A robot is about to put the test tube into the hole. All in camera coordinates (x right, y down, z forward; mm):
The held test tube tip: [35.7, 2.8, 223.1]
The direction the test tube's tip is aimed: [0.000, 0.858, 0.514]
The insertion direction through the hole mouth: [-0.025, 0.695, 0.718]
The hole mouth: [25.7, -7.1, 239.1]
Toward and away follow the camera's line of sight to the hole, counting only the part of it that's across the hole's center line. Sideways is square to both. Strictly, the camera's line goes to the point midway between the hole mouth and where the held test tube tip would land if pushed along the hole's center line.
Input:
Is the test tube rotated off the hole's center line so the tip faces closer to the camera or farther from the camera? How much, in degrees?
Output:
14° closer
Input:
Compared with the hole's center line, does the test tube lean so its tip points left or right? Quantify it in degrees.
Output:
4° right
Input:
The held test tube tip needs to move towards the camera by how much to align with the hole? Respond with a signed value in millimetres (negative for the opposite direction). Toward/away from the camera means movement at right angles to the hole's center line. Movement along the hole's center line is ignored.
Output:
-15.7
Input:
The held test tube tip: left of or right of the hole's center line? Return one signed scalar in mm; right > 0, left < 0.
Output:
13.5
